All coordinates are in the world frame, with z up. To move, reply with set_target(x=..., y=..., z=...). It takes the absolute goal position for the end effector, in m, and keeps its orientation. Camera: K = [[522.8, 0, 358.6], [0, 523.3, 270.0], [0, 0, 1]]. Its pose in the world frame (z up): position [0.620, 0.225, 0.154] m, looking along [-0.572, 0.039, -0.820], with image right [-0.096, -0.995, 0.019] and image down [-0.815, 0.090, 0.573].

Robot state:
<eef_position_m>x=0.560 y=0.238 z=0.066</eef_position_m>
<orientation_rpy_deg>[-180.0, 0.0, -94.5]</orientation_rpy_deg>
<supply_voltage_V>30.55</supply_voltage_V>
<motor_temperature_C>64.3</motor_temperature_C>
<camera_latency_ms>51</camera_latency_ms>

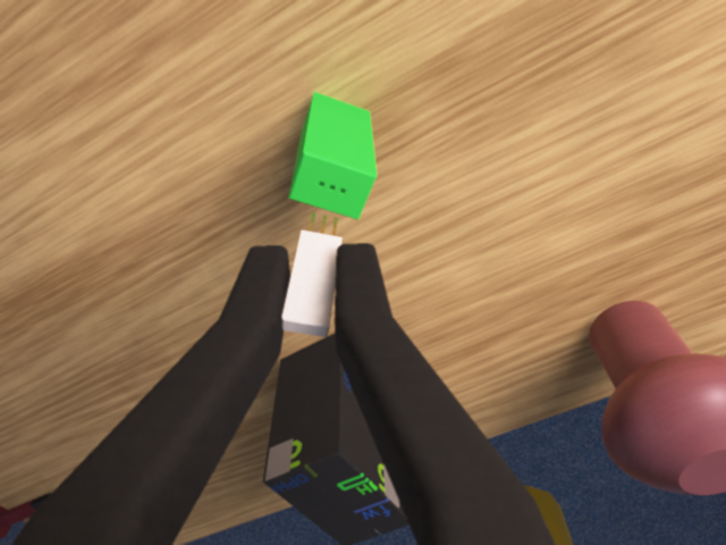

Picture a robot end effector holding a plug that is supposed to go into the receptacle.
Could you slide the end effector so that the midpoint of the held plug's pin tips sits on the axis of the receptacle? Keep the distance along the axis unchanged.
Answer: set_target(x=0.564, y=0.236, z=0.066)

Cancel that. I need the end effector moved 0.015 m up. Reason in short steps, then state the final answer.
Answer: Now at x=0.560 y=0.238 z=0.066
Move by x=0.000 y=0.000 z=0.015
x: 0.560 + 0.000 = 0.560
y: 0.238 + 0.000 = 0.238
z: 0.066 + 0.015 = 0.081
Answer: set_target(x=0.560, y=0.238, z=0.081)
